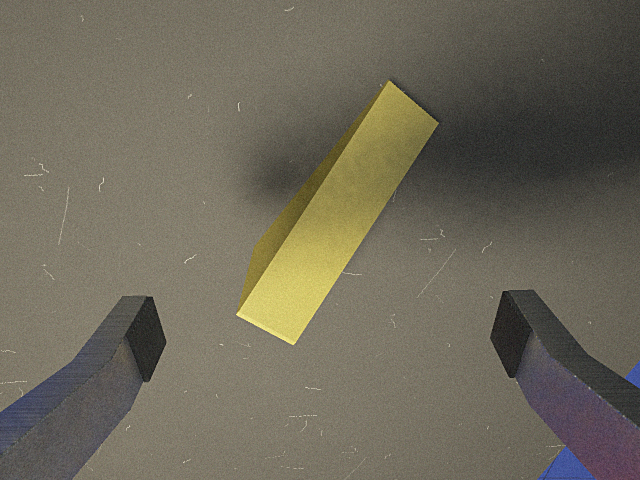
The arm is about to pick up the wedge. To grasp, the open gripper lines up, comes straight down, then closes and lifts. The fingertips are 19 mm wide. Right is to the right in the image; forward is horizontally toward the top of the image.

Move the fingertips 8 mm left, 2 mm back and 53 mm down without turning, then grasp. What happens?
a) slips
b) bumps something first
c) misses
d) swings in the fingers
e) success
e

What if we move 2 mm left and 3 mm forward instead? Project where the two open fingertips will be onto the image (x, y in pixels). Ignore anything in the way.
[150, 311] and [490, 306]

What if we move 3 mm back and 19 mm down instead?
[180, 288] and [473, 284]
